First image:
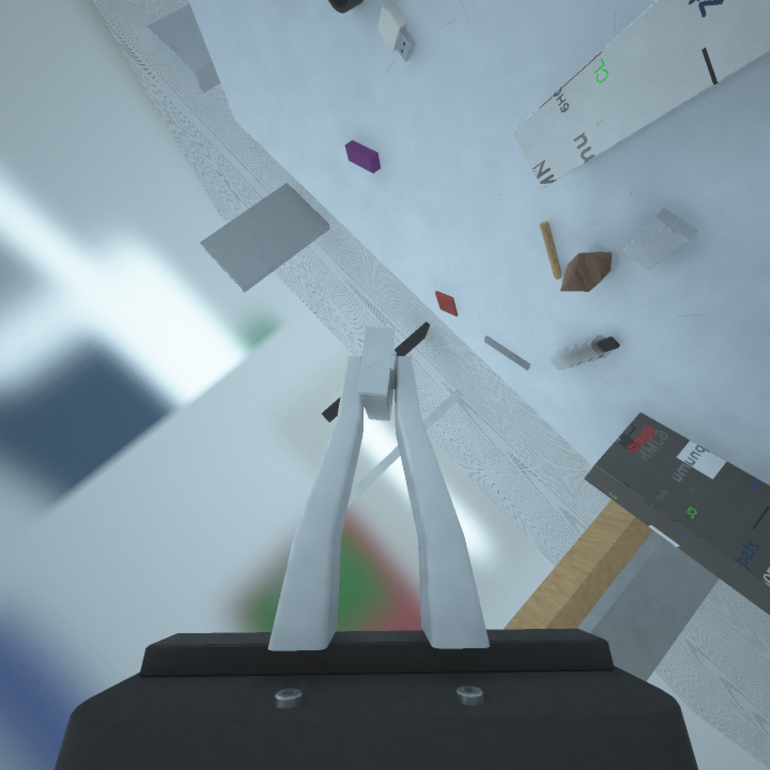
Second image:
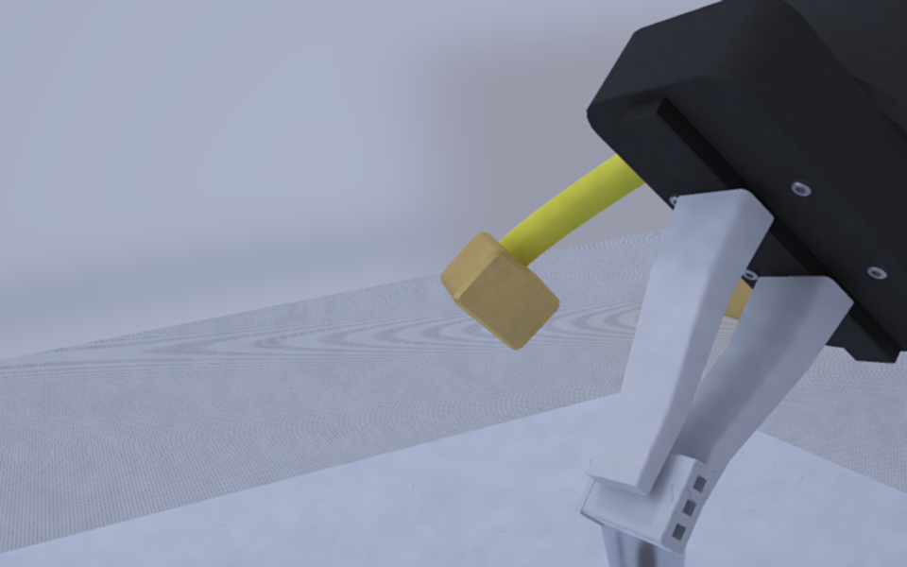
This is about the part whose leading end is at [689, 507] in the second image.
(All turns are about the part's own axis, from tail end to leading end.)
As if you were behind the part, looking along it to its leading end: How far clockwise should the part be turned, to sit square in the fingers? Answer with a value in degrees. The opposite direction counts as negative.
-7
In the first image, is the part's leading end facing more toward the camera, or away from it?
away
